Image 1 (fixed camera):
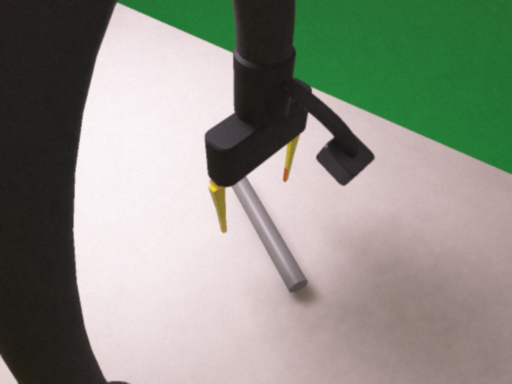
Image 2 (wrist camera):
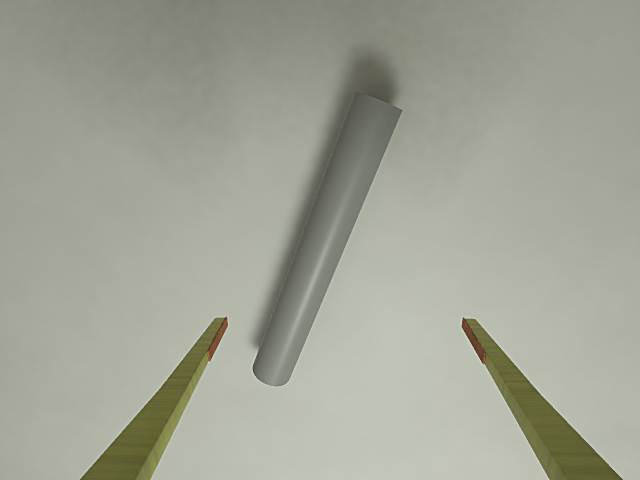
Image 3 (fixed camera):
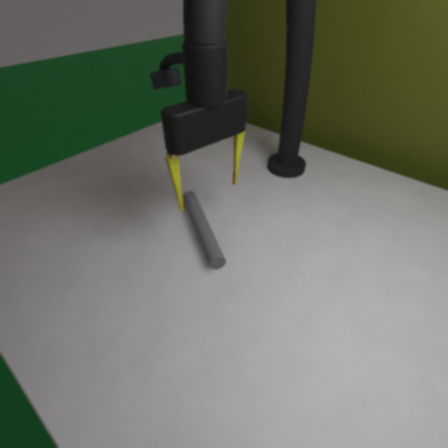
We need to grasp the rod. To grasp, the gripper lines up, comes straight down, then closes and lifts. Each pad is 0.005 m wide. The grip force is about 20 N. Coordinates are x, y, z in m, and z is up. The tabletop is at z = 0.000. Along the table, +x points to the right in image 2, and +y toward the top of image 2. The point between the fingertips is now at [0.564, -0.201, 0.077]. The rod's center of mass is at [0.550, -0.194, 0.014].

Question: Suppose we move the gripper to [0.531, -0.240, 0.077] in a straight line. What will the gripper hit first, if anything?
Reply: Nothing
